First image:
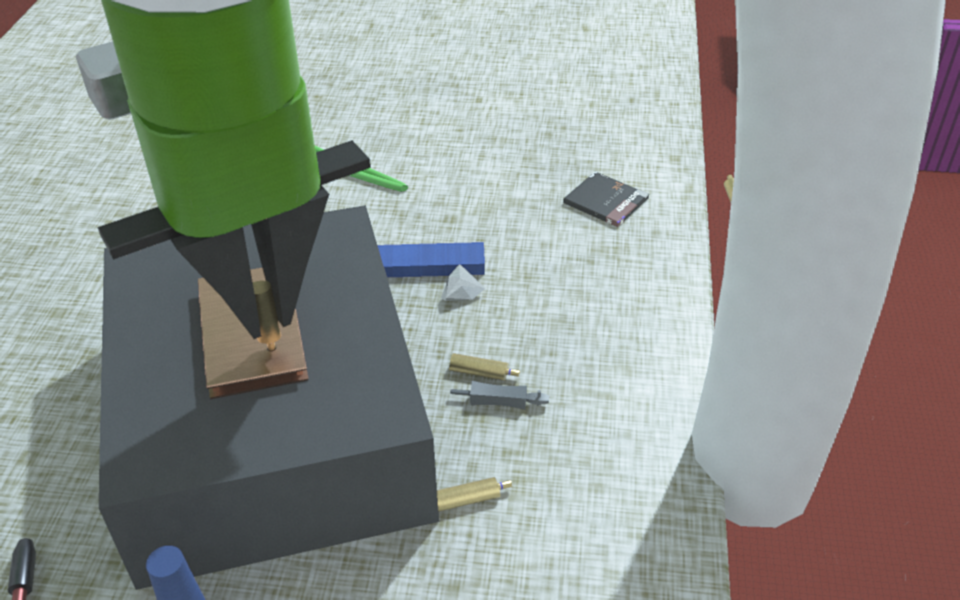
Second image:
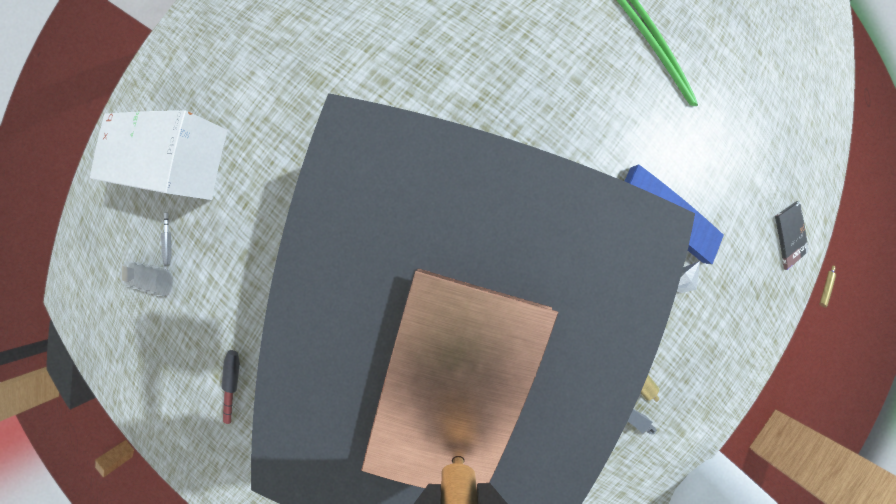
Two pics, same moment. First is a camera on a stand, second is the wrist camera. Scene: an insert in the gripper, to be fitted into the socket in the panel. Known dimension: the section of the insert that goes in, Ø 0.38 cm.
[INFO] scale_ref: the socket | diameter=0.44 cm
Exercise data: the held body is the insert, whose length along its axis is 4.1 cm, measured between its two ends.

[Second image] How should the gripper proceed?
It's lined up and straight, so push it straight in.

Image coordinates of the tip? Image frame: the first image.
(271, 347)

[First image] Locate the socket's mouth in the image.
(271, 348)

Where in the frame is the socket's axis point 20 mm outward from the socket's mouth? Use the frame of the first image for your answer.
(265, 319)

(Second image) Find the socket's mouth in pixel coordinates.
(458, 460)

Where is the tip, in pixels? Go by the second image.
(458, 460)

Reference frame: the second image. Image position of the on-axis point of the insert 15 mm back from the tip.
(458, 486)

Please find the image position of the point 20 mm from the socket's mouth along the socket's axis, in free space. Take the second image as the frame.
(459, 496)

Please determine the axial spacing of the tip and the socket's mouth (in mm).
0.2

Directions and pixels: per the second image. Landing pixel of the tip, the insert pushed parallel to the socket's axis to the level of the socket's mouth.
(458, 460)

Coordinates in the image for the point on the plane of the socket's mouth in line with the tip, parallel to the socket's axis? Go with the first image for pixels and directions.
(271, 348)
